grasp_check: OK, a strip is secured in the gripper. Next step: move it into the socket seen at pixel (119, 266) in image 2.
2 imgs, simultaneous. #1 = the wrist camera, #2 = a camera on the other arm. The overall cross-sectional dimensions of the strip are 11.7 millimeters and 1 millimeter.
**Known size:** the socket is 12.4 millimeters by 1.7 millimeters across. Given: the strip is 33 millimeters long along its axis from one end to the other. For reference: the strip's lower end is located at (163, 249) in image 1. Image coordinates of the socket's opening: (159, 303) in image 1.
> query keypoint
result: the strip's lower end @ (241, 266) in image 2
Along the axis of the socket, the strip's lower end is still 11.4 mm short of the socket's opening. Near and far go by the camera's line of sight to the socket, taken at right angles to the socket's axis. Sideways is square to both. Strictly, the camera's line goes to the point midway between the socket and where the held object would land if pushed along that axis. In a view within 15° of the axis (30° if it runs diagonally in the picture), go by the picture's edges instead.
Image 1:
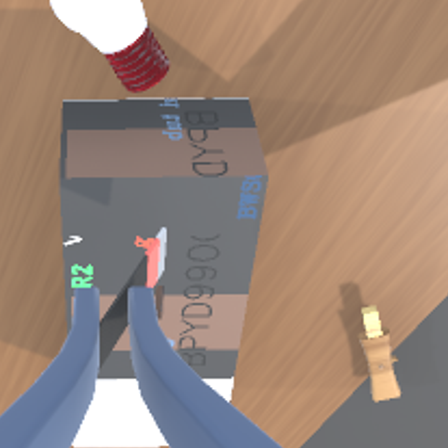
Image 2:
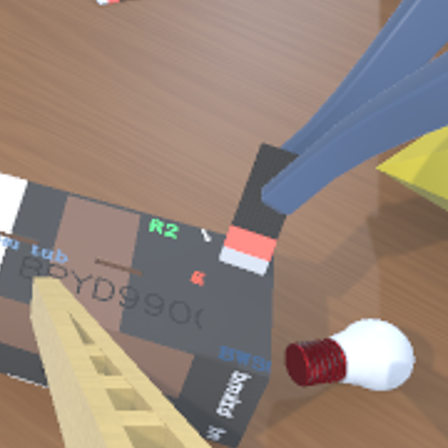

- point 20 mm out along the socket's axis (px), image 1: (164, 365)
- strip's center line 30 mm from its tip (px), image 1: (105, 337)
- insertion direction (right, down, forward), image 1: [0.00, -0.69, 0.73]
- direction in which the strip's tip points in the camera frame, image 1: [0.43, -0.57, 0.70]
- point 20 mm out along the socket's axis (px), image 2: (134, 215)
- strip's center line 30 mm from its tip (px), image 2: (280, 161)
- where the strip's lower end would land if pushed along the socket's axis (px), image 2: (229, 295)
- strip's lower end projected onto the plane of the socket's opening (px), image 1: (160, 215)

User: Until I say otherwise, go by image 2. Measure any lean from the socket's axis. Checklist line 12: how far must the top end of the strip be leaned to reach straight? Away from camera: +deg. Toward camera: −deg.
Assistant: -26°

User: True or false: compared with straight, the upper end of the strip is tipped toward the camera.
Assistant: False

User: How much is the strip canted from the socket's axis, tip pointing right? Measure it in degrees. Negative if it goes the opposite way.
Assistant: -1

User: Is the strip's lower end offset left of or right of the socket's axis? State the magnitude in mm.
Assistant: right, 29 mm

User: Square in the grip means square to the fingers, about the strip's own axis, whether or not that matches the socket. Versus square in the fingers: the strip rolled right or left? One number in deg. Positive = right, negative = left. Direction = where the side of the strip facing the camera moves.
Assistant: -1
